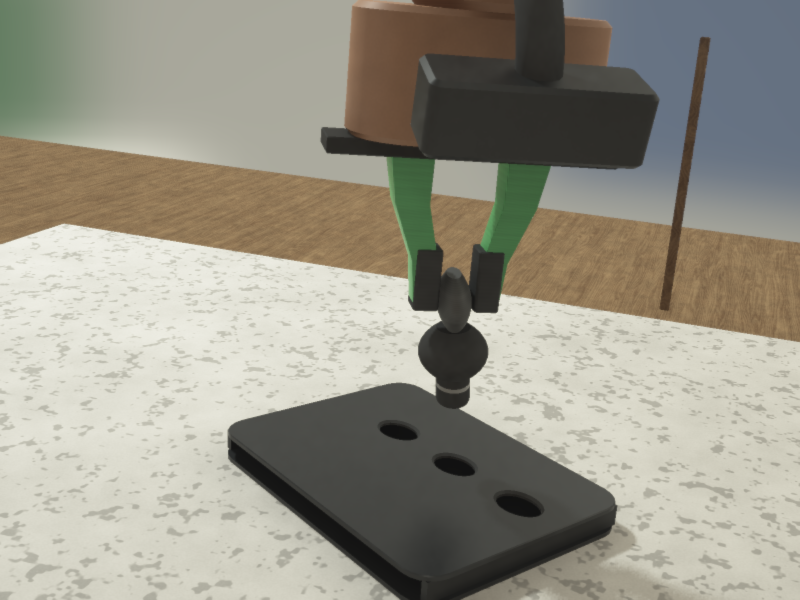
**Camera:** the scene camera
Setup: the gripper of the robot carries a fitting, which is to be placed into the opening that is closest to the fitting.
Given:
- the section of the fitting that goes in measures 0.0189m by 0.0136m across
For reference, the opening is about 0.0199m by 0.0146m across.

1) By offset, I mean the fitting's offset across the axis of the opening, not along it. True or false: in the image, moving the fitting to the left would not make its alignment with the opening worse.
False
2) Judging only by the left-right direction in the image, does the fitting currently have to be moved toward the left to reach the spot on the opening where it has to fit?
No
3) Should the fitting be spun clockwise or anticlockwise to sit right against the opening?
anticlockwise
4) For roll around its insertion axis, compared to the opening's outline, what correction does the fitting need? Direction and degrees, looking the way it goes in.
Counterclockwise 34.9°
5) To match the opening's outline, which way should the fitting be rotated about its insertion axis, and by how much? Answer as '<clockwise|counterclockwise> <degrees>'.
counterclockwise 34.9
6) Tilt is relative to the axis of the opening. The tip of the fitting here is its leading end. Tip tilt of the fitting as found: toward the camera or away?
As found, the tip is tilted 3.5° away from the camera.
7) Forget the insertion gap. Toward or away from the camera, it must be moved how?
Away from the camera
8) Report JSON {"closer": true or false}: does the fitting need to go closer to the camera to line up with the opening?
{"closer": false}
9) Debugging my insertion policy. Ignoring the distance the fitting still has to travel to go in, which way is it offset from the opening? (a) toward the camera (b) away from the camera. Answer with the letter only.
a
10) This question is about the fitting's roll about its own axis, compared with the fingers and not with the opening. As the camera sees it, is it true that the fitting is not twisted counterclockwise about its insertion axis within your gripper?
Yes
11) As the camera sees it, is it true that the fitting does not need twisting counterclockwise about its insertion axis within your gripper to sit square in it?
No
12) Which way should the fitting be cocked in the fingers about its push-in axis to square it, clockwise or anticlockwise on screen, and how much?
anticlockwise, 5.5°
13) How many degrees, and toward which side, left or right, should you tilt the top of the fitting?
3.8 degrees, right
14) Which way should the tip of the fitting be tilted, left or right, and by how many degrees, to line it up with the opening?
Left, 3.8 degrees
